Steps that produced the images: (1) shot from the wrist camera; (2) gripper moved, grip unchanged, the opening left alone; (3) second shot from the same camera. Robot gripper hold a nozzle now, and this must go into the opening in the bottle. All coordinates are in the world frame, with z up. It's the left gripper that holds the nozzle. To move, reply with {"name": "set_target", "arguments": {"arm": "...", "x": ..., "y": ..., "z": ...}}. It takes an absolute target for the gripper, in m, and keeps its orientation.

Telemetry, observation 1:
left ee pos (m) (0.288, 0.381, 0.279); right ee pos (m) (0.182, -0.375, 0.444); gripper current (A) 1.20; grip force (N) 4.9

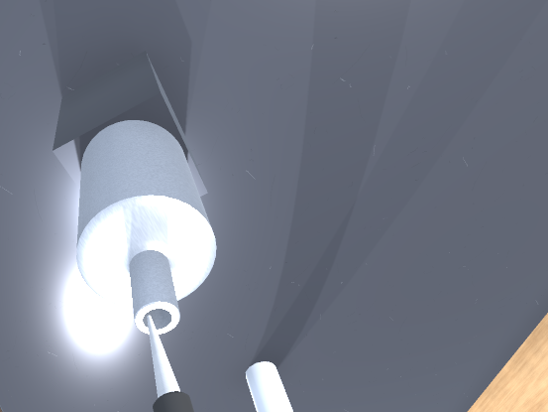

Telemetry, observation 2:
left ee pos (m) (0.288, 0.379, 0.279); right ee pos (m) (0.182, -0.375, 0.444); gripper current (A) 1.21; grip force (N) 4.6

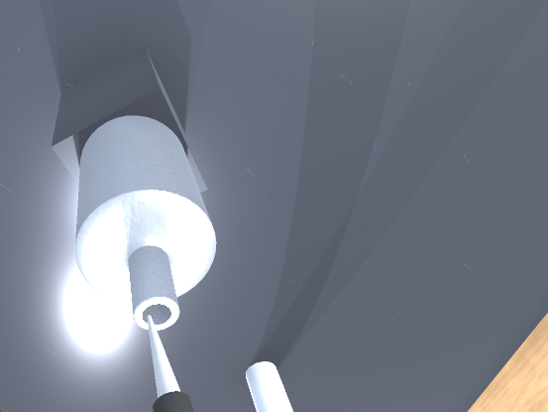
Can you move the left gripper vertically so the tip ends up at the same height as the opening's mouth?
{"name": "set_target", "arguments": {"arm": "left", "x": 0.288, "y": 0.379, "z": 0.266}}
